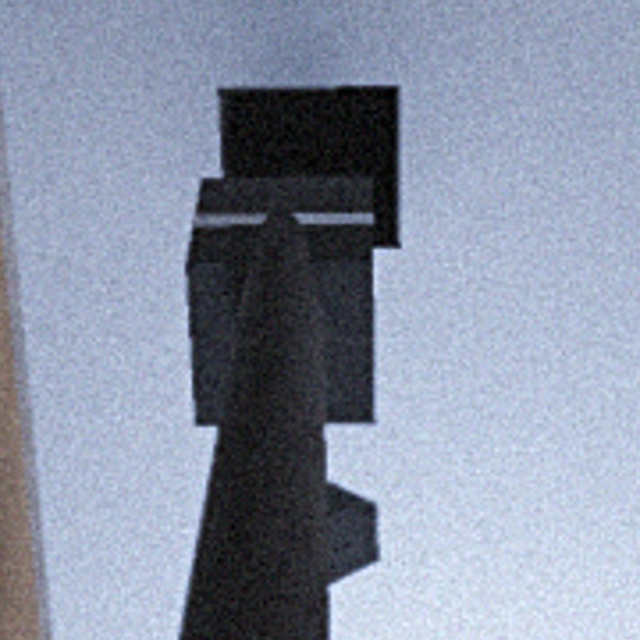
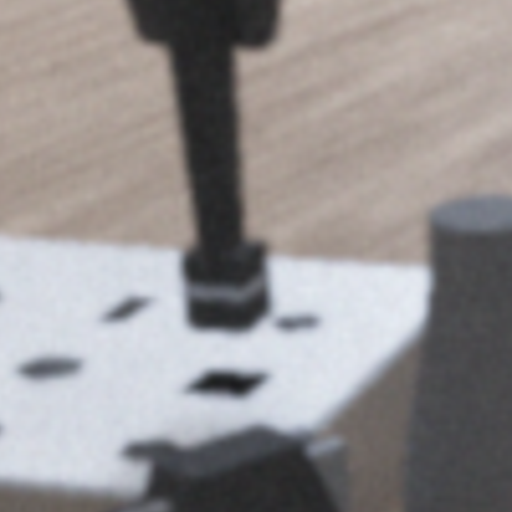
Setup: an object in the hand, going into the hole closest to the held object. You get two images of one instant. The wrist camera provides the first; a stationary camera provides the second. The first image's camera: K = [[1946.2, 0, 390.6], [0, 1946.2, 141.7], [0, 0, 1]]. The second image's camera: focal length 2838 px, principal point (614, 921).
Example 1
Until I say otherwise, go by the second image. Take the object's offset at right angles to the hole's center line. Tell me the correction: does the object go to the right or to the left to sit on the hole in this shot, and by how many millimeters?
To the left, 1 millimeter
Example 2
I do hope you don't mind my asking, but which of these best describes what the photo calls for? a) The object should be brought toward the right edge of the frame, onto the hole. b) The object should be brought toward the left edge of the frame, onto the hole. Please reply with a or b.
b
